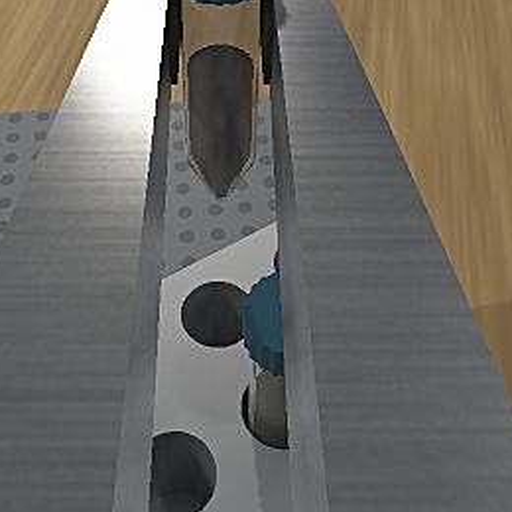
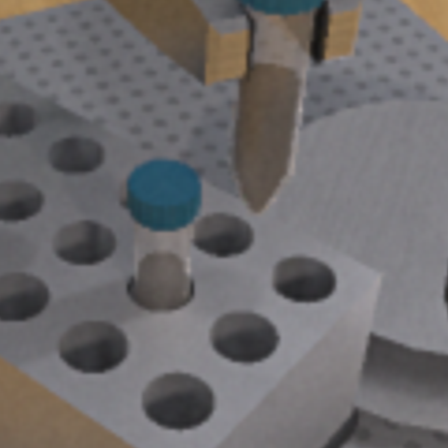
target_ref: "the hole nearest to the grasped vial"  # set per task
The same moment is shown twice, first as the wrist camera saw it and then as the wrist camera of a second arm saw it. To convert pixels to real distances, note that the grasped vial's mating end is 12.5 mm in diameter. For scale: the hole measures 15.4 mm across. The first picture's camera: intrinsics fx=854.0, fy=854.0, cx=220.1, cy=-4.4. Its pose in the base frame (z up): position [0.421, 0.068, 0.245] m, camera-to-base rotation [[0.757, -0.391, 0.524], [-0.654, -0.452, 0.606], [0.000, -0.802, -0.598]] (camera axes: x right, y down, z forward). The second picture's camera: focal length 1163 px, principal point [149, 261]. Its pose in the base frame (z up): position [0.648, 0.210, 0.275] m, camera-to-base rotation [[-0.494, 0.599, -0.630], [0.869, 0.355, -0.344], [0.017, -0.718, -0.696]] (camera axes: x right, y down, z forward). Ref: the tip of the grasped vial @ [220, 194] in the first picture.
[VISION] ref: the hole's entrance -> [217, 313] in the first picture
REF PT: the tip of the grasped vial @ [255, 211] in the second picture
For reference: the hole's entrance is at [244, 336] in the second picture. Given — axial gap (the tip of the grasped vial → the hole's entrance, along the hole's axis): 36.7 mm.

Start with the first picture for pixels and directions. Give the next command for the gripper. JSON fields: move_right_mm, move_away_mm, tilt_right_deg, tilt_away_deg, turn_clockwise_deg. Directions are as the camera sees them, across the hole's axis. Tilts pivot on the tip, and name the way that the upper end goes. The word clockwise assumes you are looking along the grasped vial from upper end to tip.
{"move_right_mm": -0.6, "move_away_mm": -0.2, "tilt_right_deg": 0, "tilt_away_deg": 0, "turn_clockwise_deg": 0}
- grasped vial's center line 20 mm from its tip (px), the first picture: [220, 115]
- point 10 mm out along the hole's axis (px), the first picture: [217, 284]
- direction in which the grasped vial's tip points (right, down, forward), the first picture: [0.00, 0.80, 0.60]
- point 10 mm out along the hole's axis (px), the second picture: [247, 305]
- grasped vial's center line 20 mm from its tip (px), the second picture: [264, 130]
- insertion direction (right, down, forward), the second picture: [-0.02, 0.72, 0.70]
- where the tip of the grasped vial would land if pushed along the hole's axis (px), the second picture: [242, 338]
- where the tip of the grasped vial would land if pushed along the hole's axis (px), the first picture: [220, 312]
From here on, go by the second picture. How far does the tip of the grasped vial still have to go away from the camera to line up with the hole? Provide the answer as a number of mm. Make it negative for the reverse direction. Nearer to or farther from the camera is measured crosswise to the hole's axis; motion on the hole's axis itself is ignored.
0.4
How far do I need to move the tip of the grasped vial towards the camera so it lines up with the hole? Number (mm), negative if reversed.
-0.4
